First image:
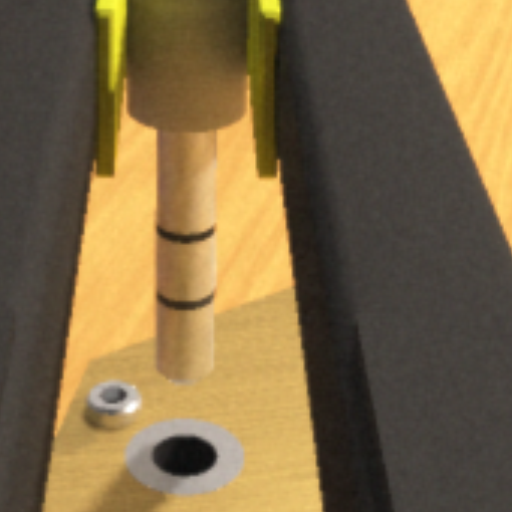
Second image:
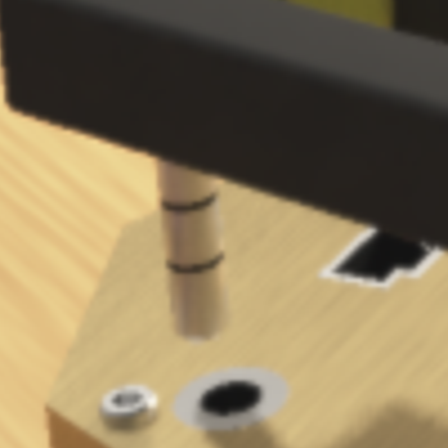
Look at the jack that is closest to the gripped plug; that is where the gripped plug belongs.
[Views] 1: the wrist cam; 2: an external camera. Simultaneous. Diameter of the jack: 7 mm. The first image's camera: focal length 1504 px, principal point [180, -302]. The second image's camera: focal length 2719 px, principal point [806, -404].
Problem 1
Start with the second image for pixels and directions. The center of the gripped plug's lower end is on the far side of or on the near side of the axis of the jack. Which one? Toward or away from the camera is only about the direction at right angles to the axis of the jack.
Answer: Far side
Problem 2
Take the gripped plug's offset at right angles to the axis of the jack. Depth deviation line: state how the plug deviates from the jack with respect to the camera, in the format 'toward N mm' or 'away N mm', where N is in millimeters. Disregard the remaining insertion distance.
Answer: away 2.4 mm
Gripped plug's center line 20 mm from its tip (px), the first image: [185, 197]
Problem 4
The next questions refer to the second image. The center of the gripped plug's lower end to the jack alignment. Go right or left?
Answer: Right
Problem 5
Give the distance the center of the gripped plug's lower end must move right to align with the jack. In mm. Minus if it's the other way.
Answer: 2.3
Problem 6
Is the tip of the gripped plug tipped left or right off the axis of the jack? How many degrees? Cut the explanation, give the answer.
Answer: 0 degrees
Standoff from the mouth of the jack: 7.5 mm
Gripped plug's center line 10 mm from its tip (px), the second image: [194, 251]
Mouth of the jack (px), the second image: [231, 398]
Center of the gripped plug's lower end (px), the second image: [202, 331]
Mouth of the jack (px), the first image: [184, 455]
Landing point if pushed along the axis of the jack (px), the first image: [183, 436]
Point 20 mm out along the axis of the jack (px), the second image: [214, 237]
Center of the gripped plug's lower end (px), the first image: [184, 372]
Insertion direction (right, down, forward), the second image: [0.03, 0.96, 0.27]
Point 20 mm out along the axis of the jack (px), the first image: [186, 279]
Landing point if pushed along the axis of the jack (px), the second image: [209, 390]
